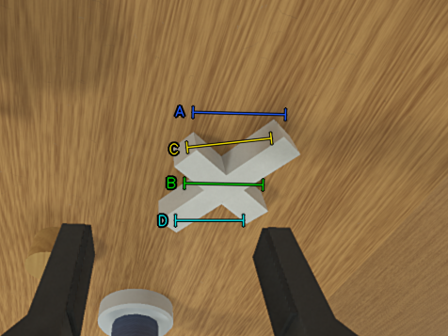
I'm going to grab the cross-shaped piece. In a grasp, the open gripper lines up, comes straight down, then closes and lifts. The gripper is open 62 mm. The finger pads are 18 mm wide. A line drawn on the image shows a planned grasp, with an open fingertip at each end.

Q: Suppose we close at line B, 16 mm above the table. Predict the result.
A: It's held firmly, and lifts cleanly.
